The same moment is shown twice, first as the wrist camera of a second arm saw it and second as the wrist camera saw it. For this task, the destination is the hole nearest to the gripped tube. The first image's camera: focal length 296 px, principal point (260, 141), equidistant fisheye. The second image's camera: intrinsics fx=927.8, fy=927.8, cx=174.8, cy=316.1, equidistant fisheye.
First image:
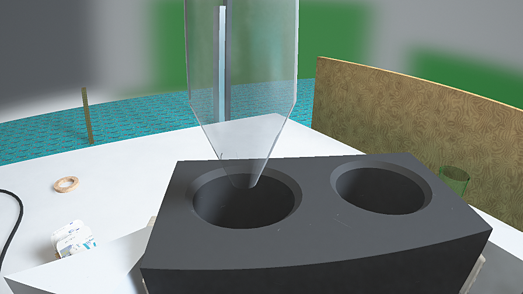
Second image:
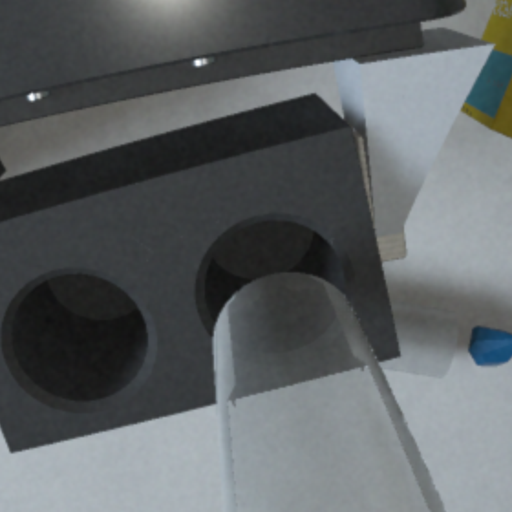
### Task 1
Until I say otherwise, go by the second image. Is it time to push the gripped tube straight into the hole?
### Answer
Yes. It's lined up and straight, so push it straight in.
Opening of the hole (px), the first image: (243, 191)
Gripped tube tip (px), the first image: (244, 182)
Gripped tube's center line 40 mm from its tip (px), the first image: (241, 35)
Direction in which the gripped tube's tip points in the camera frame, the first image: [0.00, 0.92, 0.38]
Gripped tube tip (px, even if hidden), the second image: (275, 298)
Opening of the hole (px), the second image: (275, 291)
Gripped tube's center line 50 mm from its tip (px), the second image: (303, 406)
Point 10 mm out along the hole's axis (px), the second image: (280, 308)
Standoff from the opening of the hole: 3 mm
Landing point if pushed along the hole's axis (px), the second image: (274, 293)
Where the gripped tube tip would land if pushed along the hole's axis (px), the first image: (244, 191)
